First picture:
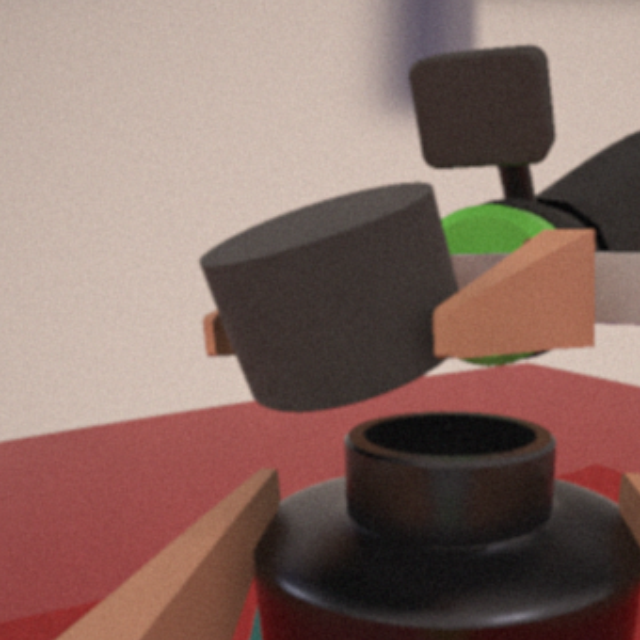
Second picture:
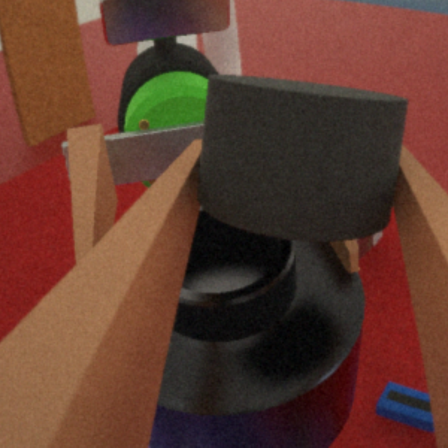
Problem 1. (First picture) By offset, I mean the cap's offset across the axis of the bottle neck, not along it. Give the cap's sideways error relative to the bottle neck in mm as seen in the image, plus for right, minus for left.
-18.1 mm

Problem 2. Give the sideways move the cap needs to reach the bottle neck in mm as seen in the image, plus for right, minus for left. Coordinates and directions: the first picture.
+18.1 mm

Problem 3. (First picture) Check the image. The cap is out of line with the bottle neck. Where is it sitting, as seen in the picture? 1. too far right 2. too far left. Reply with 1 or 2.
2

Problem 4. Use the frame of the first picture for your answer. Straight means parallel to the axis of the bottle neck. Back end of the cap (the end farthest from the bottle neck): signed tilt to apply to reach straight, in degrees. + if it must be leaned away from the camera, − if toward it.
16.5°

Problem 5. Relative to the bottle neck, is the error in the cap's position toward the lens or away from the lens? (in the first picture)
Away from the lens

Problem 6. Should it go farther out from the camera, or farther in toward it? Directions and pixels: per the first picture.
Farther in toward the camera, 9.2 mm.

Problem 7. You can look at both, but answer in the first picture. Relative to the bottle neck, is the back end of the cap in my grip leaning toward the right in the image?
No
